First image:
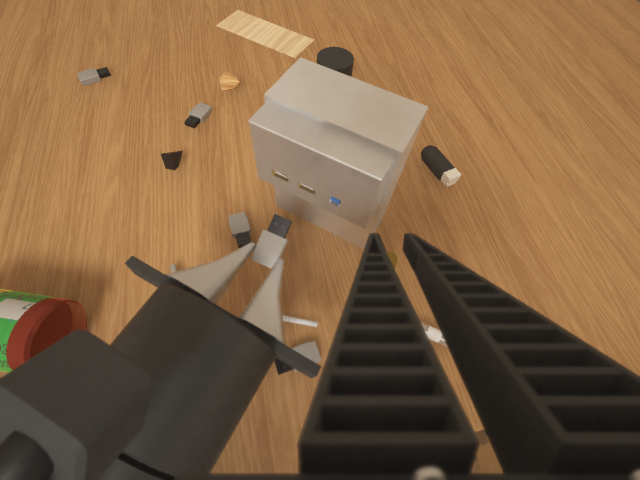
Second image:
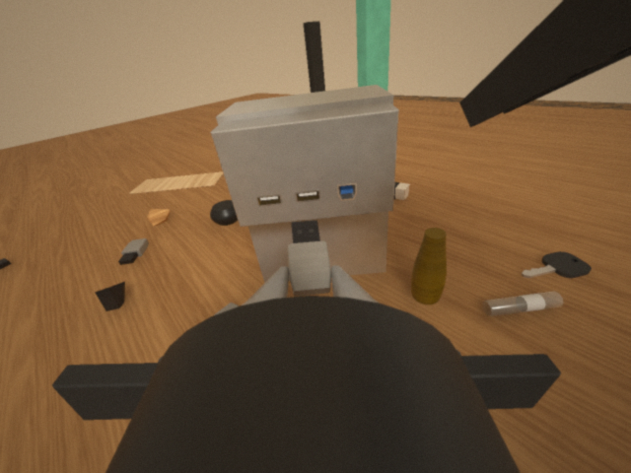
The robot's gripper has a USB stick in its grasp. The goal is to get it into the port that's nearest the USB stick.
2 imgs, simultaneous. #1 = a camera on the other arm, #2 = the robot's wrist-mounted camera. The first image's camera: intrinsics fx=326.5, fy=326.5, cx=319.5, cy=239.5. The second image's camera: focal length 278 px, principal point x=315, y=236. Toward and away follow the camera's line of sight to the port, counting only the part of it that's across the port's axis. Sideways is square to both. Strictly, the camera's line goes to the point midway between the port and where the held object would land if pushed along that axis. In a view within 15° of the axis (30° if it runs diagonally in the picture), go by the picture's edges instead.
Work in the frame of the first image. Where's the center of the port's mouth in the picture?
x=307, y=188

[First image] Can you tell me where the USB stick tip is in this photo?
x=283, y=217

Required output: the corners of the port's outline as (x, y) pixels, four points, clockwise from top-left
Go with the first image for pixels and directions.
x=299, y=182, x=314, y=190, x=314, y=194, x=299, y=187

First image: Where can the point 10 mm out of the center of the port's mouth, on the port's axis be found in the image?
x=299, y=198

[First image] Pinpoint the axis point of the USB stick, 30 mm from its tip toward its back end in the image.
x=264, y=260

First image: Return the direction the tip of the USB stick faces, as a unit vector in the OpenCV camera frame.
[0.40, -0.92, 0.02]

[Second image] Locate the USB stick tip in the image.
x=304, y=223

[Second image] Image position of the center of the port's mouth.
x=307, y=196

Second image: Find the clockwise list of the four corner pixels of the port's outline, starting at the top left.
x=296, y=193, x=318, y=191, x=319, y=199, x=297, y=201

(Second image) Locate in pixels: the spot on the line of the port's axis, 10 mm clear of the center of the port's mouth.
x=307, y=205

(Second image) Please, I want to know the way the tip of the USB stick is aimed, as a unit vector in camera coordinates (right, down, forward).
[-0.11, -0.86, 0.49]

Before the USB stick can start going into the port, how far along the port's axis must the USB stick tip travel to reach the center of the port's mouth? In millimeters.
28.4 mm

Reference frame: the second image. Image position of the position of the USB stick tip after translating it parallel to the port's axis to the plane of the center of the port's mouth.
x=305, y=195

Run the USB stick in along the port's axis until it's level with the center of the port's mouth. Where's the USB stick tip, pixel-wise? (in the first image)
x=305, y=187

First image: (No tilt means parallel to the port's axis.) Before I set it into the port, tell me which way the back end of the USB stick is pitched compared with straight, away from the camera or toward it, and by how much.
Away from the camera by 24°

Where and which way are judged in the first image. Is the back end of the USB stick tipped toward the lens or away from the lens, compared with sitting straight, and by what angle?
Away from the lens, 24°

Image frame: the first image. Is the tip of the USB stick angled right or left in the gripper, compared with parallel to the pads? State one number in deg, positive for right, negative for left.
-5

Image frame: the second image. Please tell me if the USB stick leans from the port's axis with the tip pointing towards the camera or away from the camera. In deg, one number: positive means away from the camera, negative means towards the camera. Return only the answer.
-26

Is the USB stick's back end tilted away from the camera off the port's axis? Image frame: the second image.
yes

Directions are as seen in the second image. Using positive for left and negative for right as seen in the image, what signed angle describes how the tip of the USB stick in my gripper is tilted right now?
7°

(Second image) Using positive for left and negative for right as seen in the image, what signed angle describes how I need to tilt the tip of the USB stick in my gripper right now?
-7°
